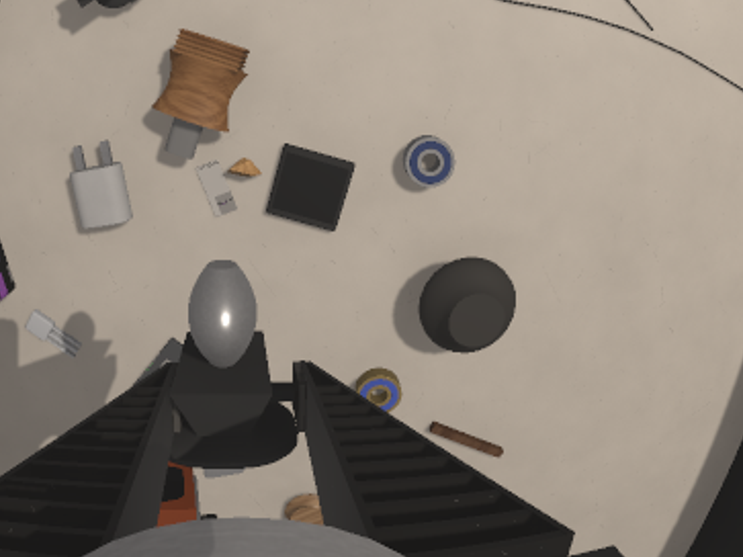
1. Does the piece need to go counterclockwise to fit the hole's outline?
Yes
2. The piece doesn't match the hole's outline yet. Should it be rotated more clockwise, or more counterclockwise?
It should be rotated more counterclockwise.
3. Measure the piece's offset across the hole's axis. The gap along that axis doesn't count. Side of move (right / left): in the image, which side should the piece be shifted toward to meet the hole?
Left
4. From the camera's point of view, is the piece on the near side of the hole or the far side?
The near side.
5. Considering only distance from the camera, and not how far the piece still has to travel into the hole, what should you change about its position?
Move it farther from the camera
